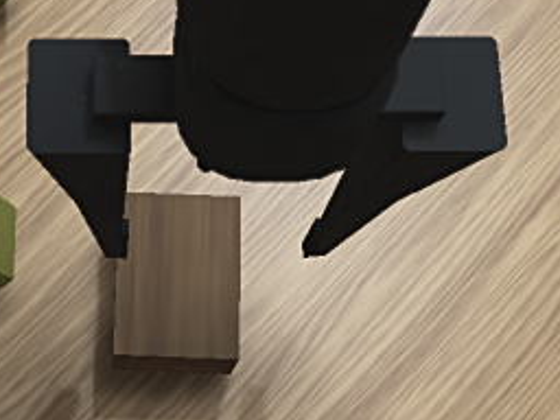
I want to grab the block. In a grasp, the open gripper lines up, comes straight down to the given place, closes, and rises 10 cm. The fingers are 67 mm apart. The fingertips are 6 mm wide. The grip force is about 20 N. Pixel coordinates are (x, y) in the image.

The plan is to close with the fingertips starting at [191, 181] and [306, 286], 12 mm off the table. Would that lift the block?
No.
